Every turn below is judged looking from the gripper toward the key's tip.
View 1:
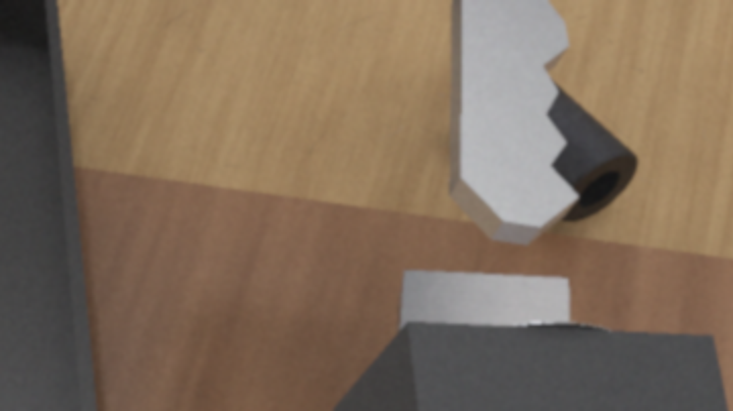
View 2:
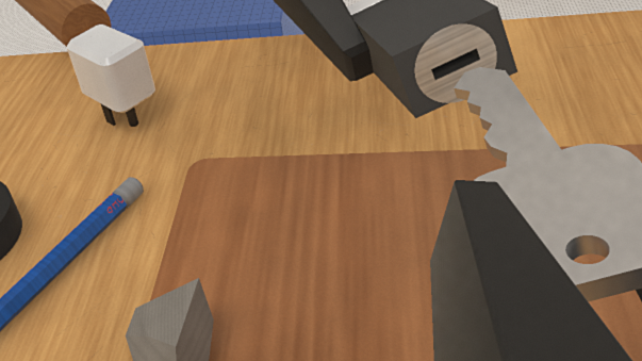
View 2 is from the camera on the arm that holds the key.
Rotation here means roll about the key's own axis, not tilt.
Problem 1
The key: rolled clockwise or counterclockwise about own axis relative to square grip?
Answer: counterclockwise
